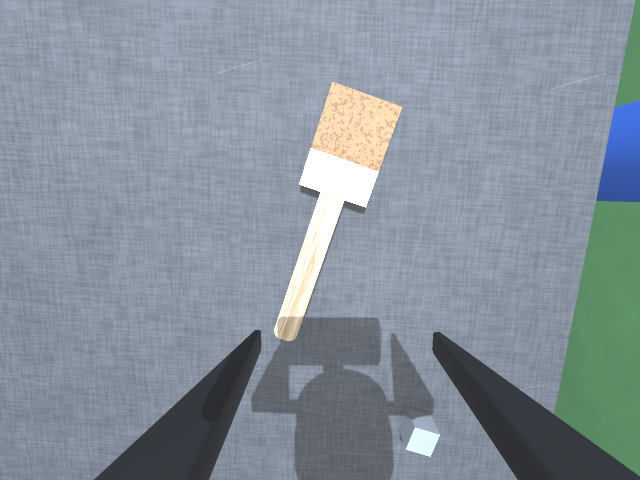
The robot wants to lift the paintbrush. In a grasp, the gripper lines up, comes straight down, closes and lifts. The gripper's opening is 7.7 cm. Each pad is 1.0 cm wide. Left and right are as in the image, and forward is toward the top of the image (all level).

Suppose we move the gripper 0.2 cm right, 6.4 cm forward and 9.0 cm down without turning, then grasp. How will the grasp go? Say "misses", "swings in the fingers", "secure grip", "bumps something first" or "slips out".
secure grip

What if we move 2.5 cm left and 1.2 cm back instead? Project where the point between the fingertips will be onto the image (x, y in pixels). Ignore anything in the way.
(291, 364)

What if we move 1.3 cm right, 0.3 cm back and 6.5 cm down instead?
(359, 296)

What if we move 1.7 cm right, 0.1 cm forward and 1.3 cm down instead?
(379, 326)

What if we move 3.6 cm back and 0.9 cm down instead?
(344, 398)
